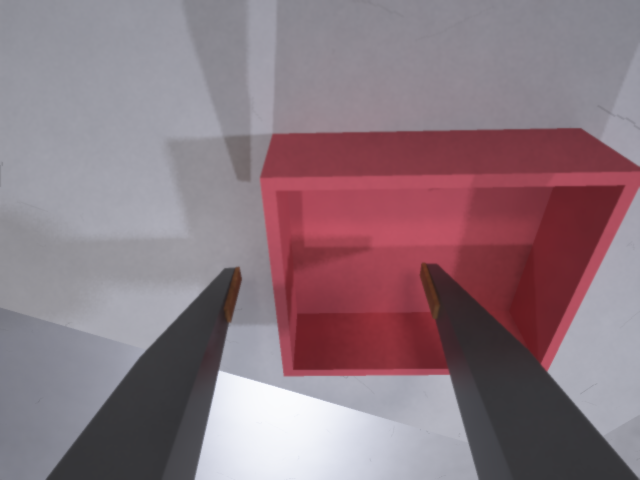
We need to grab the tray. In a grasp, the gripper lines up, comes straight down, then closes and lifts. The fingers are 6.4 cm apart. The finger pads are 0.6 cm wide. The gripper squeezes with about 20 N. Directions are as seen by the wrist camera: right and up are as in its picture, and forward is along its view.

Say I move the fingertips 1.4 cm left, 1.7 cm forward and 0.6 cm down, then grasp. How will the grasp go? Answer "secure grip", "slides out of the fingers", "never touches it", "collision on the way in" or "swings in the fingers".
secure grip

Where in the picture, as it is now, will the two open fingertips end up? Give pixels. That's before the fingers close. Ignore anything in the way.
(213, 284) and (373, 281)

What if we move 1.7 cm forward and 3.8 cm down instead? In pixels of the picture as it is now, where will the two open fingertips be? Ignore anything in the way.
(249, 364) and (409, 361)

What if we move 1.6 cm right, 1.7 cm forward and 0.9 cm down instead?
(288, 292) and (449, 289)

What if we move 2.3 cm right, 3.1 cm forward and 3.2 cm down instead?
(307, 340) and (454, 338)
